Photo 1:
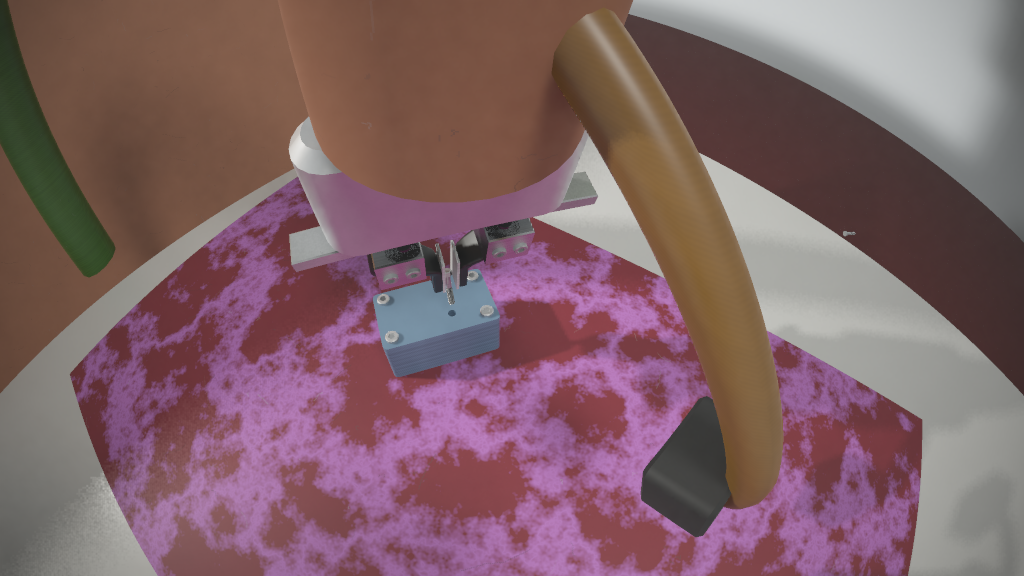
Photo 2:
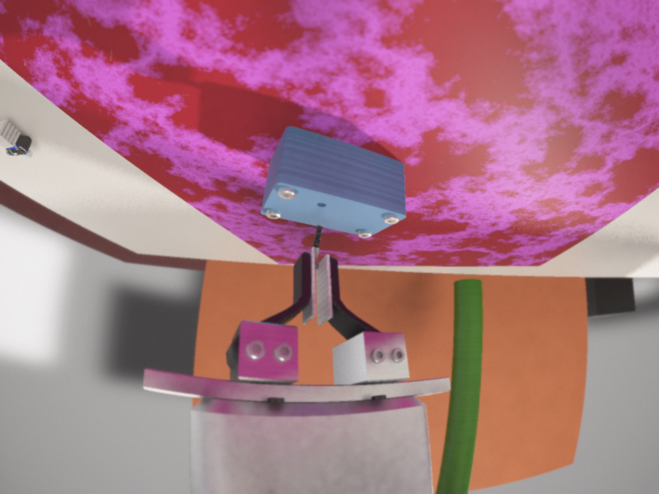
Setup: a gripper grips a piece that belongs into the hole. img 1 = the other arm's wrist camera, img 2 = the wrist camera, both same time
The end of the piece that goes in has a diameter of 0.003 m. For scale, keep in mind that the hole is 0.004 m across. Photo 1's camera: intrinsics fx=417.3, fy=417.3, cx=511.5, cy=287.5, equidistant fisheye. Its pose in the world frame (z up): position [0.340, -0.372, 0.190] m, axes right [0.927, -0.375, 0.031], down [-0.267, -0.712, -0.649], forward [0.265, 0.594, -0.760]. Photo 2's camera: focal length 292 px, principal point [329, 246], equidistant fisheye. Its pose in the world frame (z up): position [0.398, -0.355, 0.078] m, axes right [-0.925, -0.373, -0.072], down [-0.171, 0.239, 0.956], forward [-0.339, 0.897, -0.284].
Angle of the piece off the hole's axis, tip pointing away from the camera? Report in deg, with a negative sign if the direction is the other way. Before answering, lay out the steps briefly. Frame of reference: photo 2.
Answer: Tip at [320, 225]
10 mm back along its center line: [315, 250]
If it were straight, that would be at [318, 249]
The difference has a component of 2.1 px further from the camera
At about 0.69 px/mm, that's 2.1 / 0.69 = 3.0 mm
Its rear end leans asin(3.0 / 10) = 17° that way, so its tip points nearer to the camera
Final answer: -17
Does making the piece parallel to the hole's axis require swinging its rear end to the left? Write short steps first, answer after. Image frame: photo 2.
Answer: Tip at [320, 225]
10 mm back along its center line: [315, 250]
If it were straight, that would be at [318, 249]
The difference has a component of 2.7 px to the left
At about 2.54 px/mm, that's 2.7 / 2.54 = 1.1 mm
Its rear end leans asin(1.1 / 10) = 6° that way, so its tip points to the right
Final answer: no
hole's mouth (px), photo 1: [452, 313]
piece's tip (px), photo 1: [451, 302]
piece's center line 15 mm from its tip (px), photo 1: [446, 275]
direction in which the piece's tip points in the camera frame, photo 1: [0.08, 0.84, 0.53]
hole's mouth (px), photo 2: [321, 205]
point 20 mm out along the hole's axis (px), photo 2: [317, 251]
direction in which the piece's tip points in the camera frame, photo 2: [0.19, -0.98, -0.01]
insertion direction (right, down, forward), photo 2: [0.07, -0.96, 0.28]
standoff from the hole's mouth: 9.7 mm
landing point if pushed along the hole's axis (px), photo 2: [322, 203]
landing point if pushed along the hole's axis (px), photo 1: [453, 315]
